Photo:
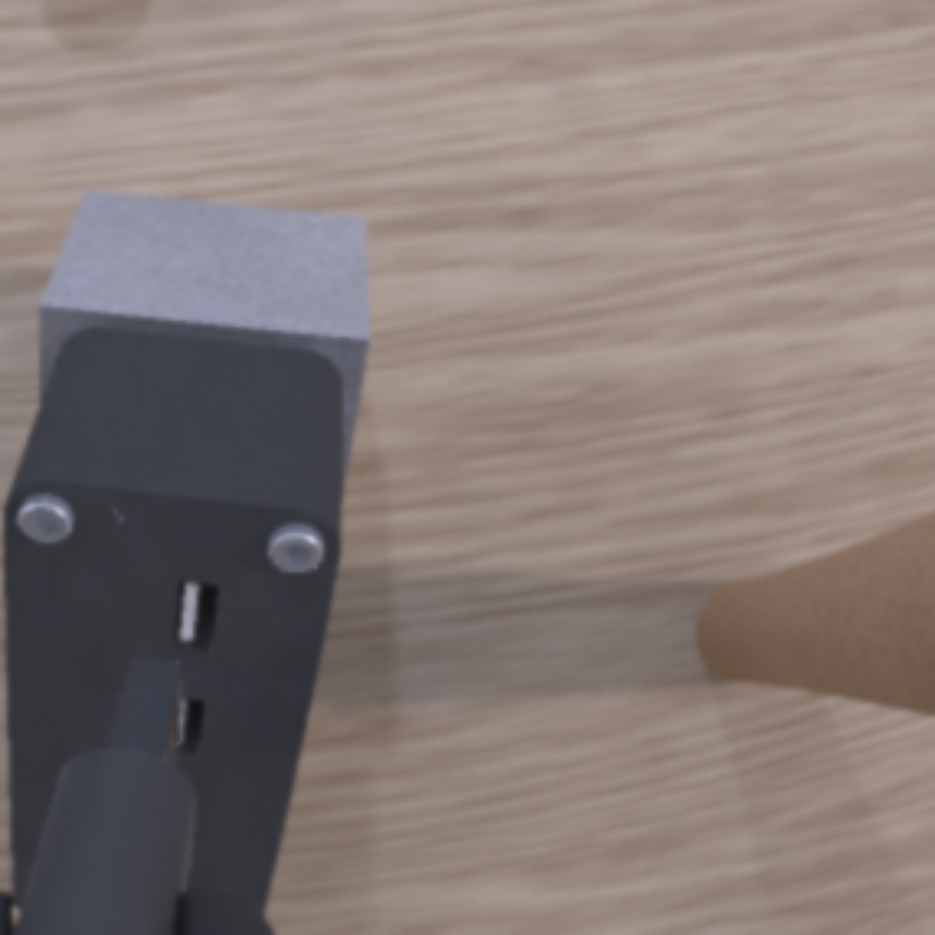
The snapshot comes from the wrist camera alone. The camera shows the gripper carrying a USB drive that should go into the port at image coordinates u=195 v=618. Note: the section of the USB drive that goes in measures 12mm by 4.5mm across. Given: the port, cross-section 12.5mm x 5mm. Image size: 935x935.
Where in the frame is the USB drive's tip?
[154, 706]
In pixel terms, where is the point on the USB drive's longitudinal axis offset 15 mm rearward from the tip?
[120, 849]
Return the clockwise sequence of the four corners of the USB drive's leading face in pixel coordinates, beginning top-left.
[127, 654], [183, 661], [178, 754], [126, 747]
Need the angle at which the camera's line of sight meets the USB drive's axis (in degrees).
49
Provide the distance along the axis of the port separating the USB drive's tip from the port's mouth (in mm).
45.1
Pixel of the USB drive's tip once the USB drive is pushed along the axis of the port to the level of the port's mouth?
[207, 400]
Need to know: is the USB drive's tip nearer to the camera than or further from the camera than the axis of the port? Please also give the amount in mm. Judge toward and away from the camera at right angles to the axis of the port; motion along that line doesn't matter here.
33.8 mm nearer
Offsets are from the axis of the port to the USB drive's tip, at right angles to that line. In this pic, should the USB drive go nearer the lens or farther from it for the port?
Farther
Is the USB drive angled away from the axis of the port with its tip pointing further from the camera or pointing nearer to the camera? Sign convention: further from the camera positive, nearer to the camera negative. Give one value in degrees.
0
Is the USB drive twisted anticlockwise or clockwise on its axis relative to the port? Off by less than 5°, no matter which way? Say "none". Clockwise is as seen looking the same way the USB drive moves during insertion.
none
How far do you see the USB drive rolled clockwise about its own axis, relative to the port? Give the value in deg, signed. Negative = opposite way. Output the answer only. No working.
-2
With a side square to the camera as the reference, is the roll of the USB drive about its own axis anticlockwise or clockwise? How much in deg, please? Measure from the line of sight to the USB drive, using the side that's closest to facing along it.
7° anticlockwise
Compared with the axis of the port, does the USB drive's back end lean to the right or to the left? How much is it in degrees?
2° left
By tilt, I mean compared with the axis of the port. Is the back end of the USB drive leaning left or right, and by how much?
Left, 2°
